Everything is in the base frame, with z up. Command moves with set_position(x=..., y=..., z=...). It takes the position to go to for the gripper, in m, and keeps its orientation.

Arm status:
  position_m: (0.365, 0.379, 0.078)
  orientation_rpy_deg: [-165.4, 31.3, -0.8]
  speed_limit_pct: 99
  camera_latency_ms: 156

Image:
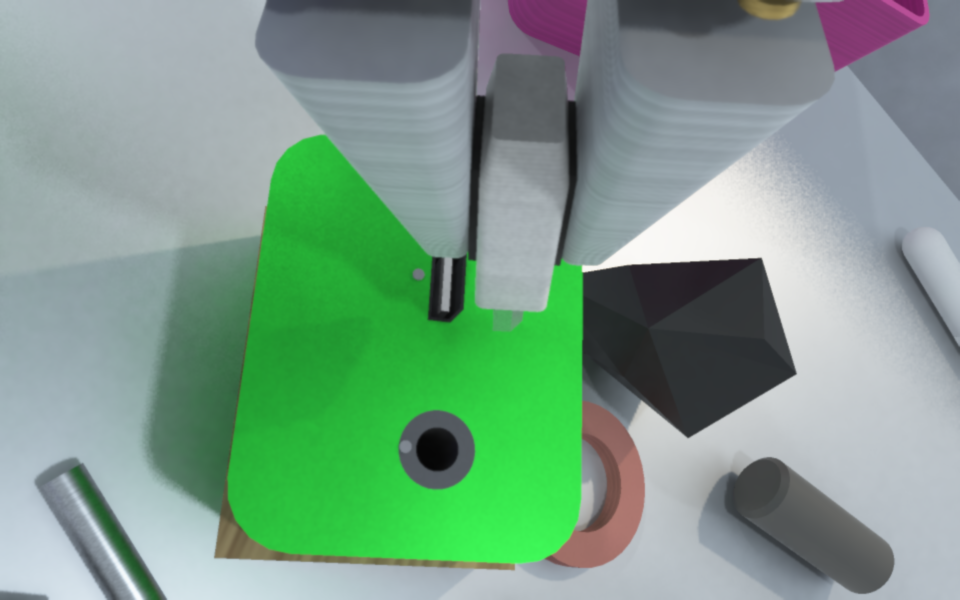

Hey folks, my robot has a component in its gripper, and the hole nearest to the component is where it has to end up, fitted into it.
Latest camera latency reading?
156 ms
